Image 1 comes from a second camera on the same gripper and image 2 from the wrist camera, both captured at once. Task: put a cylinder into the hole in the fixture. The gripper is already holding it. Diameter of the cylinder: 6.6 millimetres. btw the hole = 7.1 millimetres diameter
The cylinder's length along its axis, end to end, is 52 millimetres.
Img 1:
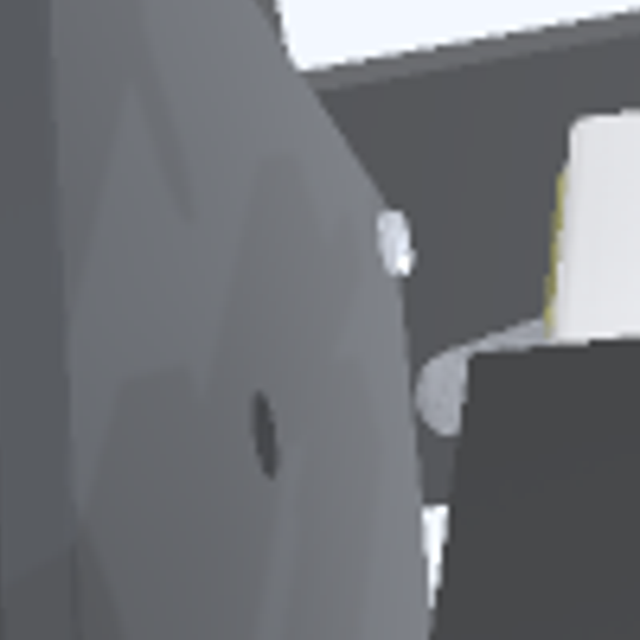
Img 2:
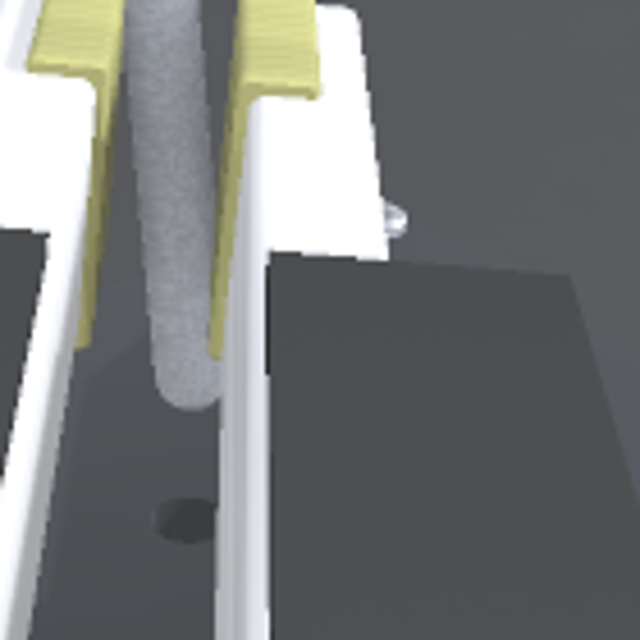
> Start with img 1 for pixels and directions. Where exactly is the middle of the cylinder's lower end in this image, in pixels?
[419, 408]
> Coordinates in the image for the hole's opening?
[264, 434]
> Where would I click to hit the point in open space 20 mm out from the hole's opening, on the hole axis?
[517, 393]
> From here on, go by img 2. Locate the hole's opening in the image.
[188, 519]
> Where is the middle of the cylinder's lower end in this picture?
[194, 405]
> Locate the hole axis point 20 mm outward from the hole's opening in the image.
[199, 332]
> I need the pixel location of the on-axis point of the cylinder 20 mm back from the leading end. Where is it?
[176, 196]
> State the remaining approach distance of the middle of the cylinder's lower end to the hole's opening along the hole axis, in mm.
12.3 mm
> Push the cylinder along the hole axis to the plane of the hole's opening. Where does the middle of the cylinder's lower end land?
[188, 518]
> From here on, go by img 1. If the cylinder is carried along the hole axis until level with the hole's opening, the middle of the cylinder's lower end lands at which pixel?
[265, 433]
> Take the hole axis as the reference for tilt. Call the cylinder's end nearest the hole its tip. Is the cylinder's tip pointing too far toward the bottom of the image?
Yes
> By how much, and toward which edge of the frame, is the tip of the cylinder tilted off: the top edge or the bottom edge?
10° toward the bottom edge
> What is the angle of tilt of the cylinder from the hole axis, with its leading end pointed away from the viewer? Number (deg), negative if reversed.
-2
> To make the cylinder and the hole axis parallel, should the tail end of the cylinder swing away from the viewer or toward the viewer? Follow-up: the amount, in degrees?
2° toward
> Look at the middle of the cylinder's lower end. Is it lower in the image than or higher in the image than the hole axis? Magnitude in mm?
0.1 mm higher
